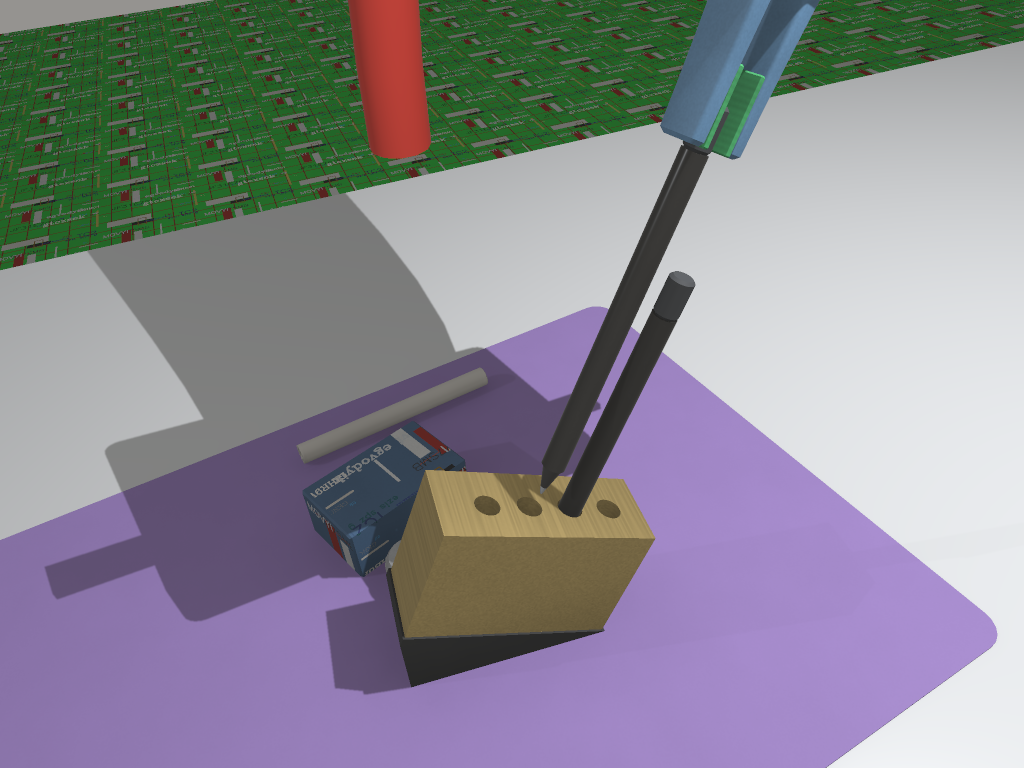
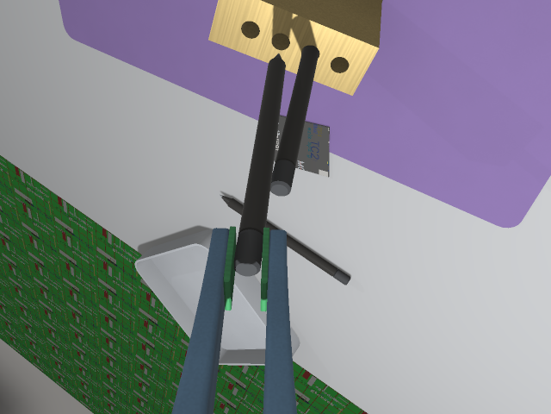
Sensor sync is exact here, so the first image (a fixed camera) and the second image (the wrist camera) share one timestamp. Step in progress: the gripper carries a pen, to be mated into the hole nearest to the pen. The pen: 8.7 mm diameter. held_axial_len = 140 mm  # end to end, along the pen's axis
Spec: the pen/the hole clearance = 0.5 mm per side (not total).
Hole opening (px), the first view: (529, 506)
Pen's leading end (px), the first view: (541, 493)
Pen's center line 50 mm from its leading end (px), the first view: (594, 373)
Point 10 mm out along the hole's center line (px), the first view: (538, 486)
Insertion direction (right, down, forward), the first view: [-0.31, 0.79, 0.53]
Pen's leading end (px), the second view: (278, 54)
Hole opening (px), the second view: (280, 41)
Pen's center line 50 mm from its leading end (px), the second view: (270, 108)
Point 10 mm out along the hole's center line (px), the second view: (277, 52)
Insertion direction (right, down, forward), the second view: [0.17, -0.74, 0.65]
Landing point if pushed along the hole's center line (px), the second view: (281, 45)
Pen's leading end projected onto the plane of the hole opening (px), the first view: (533, 510)
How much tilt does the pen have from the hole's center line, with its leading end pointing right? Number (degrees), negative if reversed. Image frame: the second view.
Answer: -4
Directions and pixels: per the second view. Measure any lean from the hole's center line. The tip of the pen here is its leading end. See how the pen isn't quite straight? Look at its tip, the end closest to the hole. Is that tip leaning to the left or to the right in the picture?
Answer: Left
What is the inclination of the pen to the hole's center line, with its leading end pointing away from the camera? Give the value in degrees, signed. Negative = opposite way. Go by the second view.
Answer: +6
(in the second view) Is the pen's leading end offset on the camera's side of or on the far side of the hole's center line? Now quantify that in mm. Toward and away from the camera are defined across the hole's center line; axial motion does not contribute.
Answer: Far side, 1.7 mm
